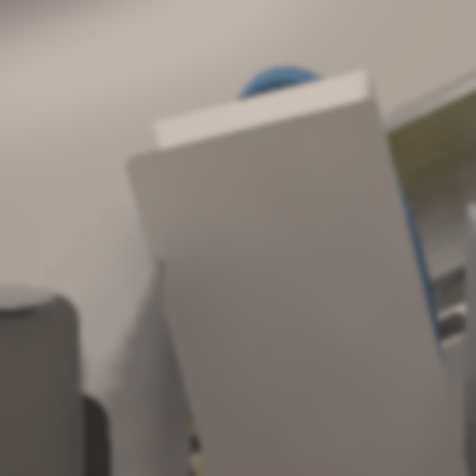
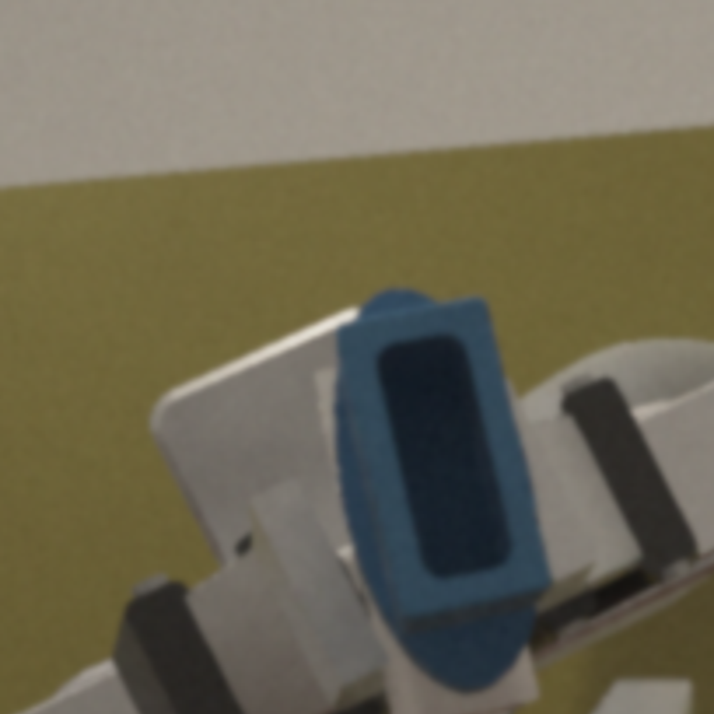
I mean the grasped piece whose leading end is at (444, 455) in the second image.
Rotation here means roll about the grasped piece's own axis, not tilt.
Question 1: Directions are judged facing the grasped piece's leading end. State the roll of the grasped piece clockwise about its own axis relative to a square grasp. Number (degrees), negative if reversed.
14
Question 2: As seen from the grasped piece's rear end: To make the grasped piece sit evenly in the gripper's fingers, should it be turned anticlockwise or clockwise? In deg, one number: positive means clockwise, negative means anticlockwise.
14
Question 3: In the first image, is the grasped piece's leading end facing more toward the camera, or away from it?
away
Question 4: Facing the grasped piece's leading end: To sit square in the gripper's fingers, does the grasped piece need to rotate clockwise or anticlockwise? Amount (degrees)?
14 degrees anticlockwise
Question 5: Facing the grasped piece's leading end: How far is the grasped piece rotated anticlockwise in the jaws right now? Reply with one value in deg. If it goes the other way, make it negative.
-14
